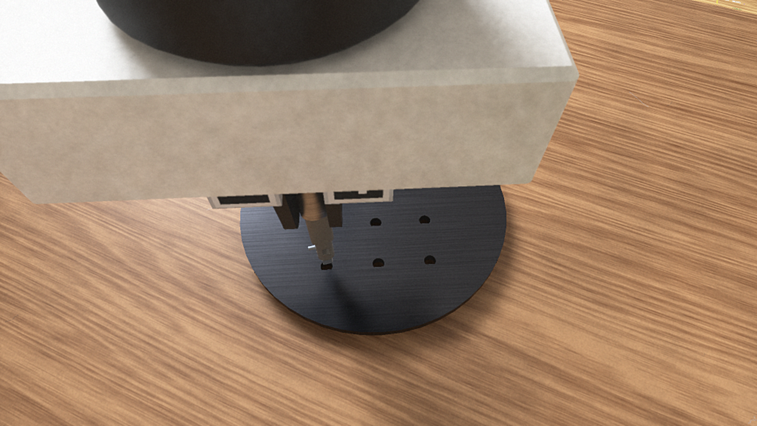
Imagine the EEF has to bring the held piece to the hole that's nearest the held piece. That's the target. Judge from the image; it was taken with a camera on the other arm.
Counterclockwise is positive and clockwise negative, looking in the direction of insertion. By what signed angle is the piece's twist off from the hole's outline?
+11°
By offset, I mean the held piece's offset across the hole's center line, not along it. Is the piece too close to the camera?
Yes.
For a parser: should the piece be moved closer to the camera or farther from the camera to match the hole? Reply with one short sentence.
It should be moved farther from the camera.
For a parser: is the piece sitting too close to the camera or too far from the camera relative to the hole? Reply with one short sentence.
It is too close to the camera.
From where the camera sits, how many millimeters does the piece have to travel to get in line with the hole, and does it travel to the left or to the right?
0.8 mm, to the left
